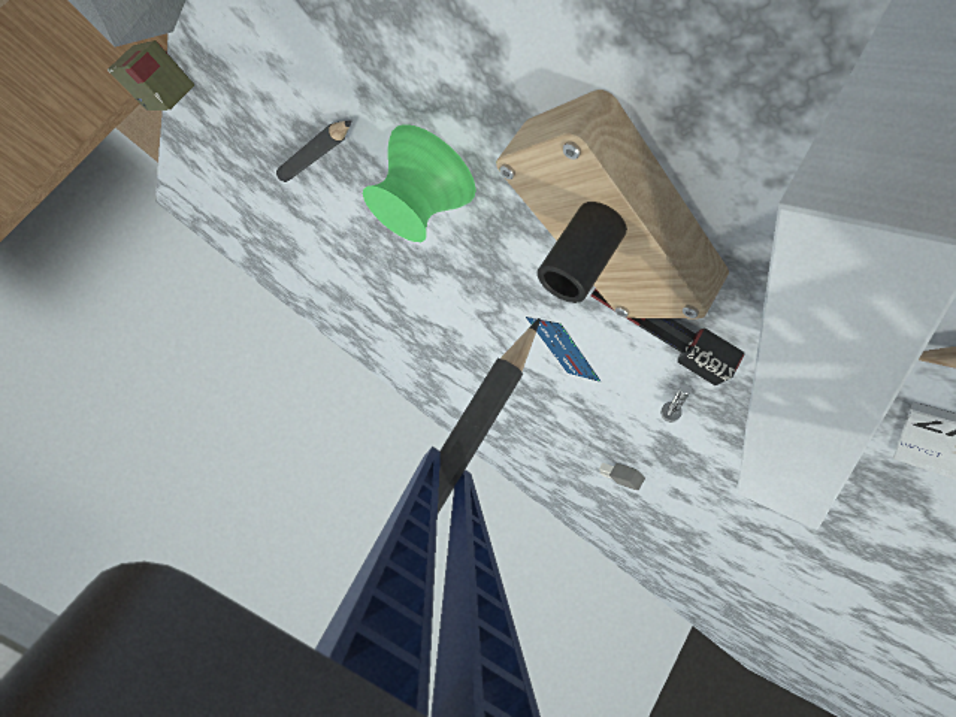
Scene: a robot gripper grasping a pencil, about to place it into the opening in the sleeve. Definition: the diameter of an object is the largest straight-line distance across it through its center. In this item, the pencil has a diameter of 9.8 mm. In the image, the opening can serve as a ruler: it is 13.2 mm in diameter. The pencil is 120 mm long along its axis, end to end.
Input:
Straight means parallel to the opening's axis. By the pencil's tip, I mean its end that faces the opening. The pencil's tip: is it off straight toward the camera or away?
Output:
Toward, by 6°.
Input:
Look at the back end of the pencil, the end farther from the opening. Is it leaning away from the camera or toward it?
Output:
Away
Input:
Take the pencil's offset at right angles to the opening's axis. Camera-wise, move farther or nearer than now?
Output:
Farther
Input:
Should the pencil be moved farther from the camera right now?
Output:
Yes
